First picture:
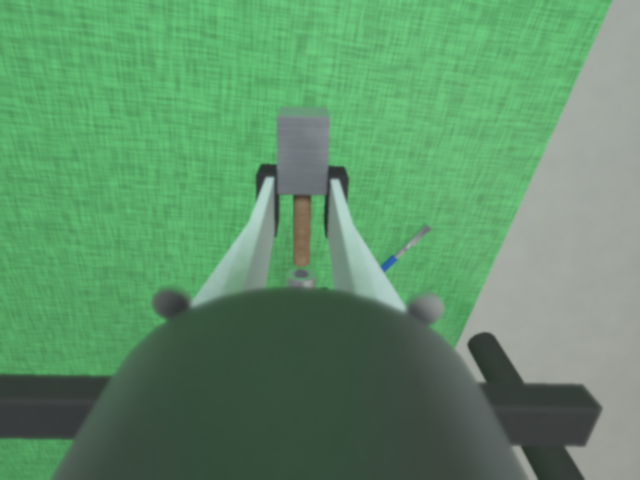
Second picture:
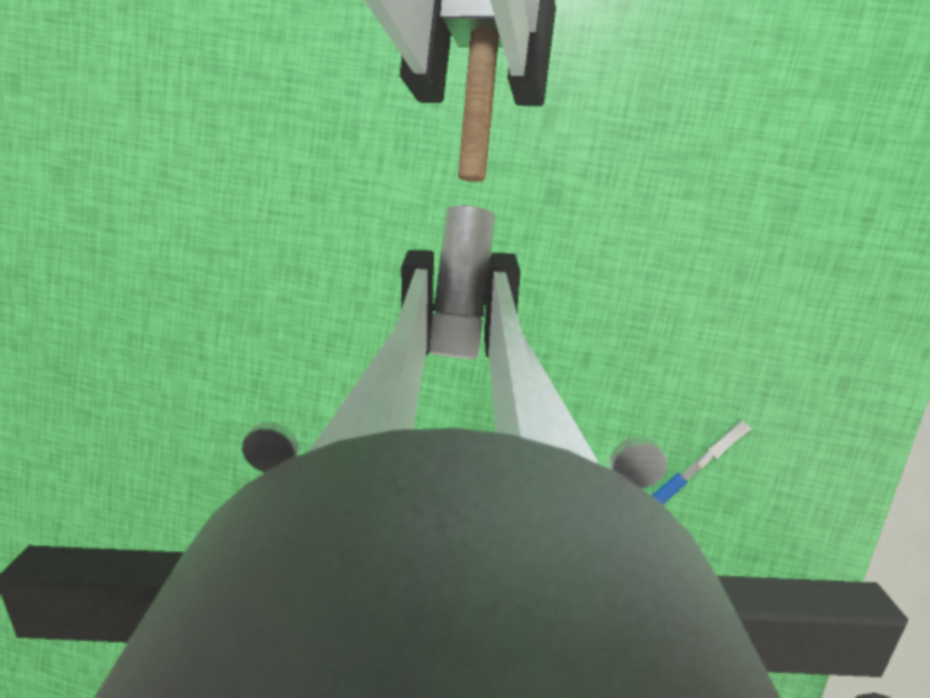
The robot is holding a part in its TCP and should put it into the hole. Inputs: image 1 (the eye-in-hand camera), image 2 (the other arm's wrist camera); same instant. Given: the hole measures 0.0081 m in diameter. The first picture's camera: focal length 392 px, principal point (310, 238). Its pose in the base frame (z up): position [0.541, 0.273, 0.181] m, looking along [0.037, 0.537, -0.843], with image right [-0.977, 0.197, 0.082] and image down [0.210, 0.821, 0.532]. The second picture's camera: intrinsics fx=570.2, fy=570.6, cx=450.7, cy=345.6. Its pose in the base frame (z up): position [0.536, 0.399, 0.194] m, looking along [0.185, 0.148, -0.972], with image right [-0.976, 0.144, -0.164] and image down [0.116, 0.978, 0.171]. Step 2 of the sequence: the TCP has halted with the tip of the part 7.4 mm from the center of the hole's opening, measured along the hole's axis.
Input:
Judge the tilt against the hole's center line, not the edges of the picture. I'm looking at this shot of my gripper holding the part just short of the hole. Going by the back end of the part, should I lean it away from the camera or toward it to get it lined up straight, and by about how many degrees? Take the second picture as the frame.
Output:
Away from the camera, 6.0°

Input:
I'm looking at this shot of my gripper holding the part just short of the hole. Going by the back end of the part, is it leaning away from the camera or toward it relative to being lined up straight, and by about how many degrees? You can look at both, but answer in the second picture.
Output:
Toward the camera, 6.0°

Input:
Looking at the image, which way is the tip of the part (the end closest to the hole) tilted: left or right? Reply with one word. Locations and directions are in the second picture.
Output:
right

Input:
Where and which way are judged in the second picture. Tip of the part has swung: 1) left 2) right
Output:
2

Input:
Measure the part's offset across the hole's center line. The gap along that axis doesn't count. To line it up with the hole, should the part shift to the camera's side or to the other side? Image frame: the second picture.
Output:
the other side

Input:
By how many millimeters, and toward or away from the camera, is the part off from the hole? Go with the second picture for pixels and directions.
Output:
4.0 mm toward the camera.
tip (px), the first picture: (301, 263)
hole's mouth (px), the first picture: (301, 273)
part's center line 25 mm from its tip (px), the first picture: (301, 214)
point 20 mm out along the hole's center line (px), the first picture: (302, 234)
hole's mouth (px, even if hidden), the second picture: (471, 211)
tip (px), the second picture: (471, 180)
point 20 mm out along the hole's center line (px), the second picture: (480, 139)
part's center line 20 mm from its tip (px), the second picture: (478, 103)
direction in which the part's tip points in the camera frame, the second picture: [-0.09, 0.99, 0.13]
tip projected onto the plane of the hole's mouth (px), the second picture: (468, 207)
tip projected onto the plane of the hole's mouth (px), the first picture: (300, 277)
